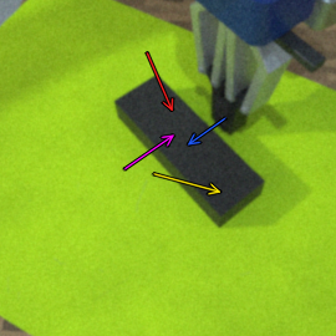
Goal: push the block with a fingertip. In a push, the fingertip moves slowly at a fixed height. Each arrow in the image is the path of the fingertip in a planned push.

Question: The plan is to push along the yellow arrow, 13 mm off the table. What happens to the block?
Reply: It slides, and turns counterclockwise by about 15° (seen from above).
